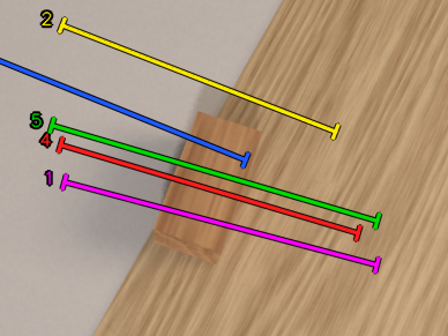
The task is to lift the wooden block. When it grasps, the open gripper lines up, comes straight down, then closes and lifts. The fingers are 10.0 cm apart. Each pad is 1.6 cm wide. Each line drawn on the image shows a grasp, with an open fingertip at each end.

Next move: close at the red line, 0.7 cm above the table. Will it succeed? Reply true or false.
true
